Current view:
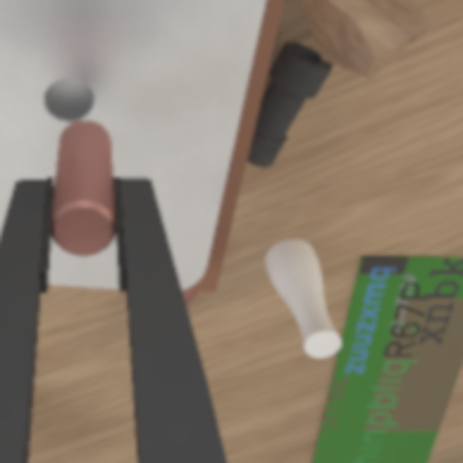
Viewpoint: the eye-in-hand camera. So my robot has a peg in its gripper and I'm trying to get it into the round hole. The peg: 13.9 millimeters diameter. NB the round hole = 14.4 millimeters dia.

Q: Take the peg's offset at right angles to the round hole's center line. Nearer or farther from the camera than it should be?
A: farther

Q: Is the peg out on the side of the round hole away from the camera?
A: Yes

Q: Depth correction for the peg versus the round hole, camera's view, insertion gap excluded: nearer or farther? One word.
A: nearer

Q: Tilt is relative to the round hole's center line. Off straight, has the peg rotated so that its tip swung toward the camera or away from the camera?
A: Away from the camera

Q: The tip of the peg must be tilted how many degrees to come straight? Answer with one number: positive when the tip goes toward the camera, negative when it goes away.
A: +4.6°

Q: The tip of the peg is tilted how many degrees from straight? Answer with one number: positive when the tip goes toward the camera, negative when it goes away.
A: -4.6°

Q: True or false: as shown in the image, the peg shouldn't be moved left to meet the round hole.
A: False

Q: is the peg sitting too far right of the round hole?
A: yes
